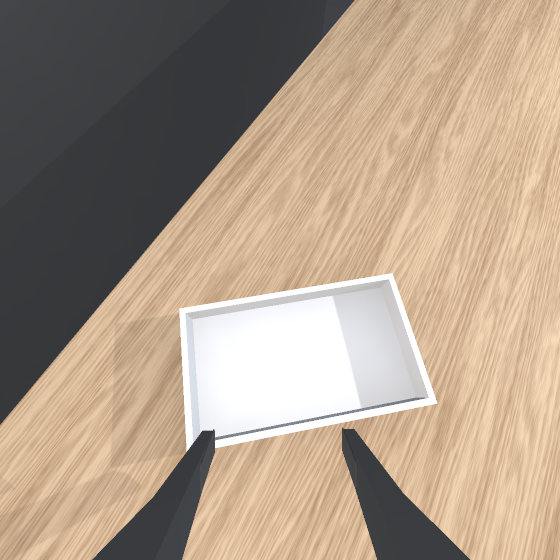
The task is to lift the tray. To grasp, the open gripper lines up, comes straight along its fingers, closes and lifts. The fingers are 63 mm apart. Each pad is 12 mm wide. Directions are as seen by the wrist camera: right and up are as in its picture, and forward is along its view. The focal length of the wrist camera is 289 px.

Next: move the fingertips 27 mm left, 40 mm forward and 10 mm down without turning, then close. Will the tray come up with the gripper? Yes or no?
No
